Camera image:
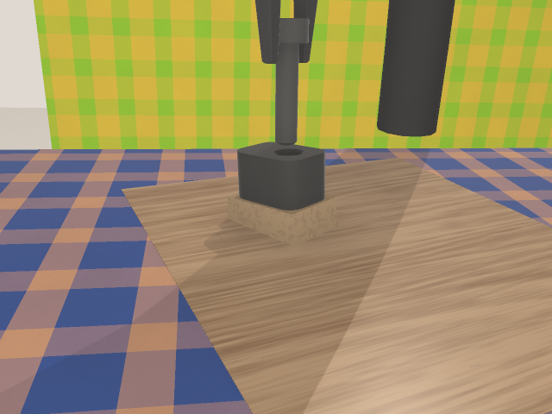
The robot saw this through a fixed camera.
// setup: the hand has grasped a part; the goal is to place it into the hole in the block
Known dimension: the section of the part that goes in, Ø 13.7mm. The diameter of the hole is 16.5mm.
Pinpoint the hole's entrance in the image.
(288, 152)
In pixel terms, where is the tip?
(285, 143)
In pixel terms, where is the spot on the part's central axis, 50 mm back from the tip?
(287, 60)
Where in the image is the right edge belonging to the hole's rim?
(301, 151)
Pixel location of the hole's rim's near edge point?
(288, 155)
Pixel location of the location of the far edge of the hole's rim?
(288, 149)
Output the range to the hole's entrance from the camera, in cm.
34.3 cm
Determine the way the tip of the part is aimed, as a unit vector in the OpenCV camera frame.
[-0.01, 0.95, 0.31]
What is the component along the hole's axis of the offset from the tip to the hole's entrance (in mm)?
5.2 mm
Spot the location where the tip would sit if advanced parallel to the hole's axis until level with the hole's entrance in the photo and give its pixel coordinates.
(286, 151)
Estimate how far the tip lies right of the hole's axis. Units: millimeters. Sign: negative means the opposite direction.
-1.6
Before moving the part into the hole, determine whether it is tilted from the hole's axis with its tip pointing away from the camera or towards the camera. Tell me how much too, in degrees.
Towards, 1°
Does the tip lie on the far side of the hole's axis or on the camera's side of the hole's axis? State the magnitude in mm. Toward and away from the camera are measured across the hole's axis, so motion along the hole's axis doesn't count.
Unclear from this view: probably between 9.0 mm to the camera's side and 3.0 mm to the far side. I'd look again from closer, or from another side.
